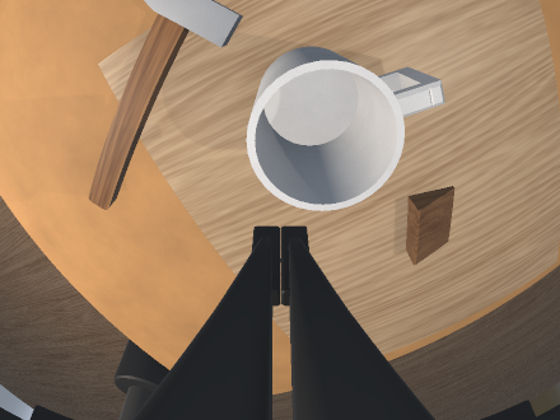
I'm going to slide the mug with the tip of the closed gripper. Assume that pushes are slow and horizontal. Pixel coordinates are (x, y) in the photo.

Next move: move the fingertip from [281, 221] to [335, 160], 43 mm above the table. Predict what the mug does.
It slides, and turns counterclockwise by about 10° (seen from above).
